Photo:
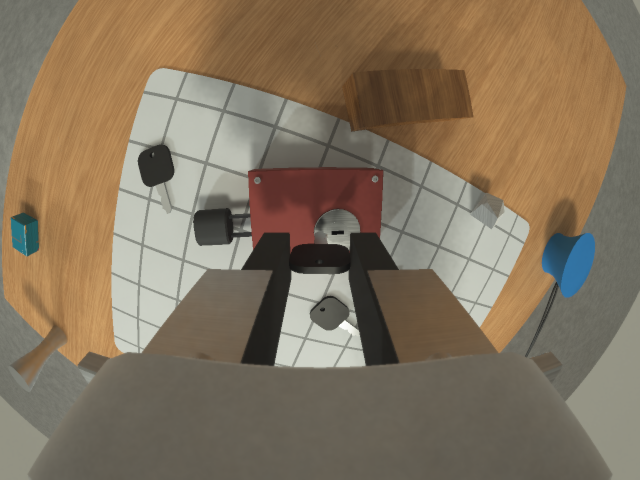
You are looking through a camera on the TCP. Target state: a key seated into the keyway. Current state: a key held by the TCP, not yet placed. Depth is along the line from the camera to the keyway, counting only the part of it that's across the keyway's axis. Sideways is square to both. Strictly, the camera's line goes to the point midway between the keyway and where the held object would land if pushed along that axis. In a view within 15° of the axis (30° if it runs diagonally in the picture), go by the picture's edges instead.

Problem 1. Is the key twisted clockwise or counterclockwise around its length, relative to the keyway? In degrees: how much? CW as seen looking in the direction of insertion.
0°
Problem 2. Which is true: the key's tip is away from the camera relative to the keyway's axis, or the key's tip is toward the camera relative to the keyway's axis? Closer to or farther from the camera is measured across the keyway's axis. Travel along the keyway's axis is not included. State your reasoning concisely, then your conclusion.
Tip at (321, 233), keyway at (337, 232)
Gap along the axis ≈ 2.8 mm
Pushed straight in, it lands at (321, 231)
Its miss has a component of 8.3 px toward the camera
Scale that way ≈ 1.6 px/mm
Offset = 8.3 / 1.6 = 5.2 mm
=> toward
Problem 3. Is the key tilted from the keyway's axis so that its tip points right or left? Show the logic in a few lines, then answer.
Tip at (321, 233)
30 mm back along its center line: (320, 252)
If it were straight, that would be at (328, 250)
The difference has a component of 8.3 px left
At about 2.1 px/mm, that's 8.3 / 2.1 = 4.0 mm
Its tail end leans asin(4.0 / 30) = 8° that way, so its tip points right
=> right
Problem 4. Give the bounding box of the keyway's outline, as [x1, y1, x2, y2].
[331, 230, 343, 234]
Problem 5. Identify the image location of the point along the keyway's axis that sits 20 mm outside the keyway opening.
(344, 243)
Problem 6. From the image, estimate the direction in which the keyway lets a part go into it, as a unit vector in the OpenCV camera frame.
[-0.10, -0.31, 0.95]
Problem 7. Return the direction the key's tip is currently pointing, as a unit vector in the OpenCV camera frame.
[0.03, -0.34, 0.94]
